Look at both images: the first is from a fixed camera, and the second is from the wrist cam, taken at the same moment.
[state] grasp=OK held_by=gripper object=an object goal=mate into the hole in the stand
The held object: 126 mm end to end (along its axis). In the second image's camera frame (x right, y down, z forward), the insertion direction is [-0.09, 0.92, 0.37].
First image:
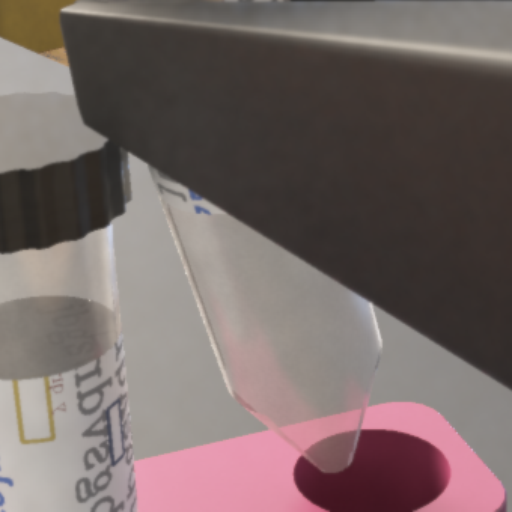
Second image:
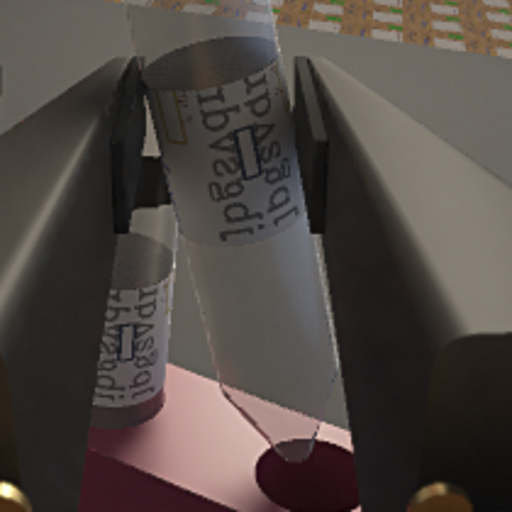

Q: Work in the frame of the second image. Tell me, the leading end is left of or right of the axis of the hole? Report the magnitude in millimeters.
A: 5 mm left

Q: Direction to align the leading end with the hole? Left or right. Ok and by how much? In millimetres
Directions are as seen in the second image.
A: 5 mm right

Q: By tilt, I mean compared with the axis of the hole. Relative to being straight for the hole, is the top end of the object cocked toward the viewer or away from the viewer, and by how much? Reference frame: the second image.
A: Toward the viewer, 3°

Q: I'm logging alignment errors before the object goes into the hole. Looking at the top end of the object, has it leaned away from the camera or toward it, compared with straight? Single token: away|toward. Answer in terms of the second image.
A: toward

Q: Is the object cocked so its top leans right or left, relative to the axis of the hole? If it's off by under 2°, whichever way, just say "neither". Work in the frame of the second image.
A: Left

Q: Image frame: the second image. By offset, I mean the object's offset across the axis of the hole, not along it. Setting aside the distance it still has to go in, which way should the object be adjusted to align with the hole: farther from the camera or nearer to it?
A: Nearer
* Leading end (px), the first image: (334, 458)
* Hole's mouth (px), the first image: (371, 471)
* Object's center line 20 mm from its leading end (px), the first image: (307, 371)
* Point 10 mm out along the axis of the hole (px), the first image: (370, 419)
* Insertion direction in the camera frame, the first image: [0.04, 0.93, 0.36]
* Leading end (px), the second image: (296, 452)
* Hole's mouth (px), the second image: (313, 476)
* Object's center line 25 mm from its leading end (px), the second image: (277, 365)
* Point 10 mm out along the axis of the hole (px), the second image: (320, 442)
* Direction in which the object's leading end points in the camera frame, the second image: [0.20, 0.91, 0.37]
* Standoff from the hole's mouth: 3 mm
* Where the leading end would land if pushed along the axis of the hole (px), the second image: (295, 461)
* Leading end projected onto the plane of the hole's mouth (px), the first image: (334, 471)

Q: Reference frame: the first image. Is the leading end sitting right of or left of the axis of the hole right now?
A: Left
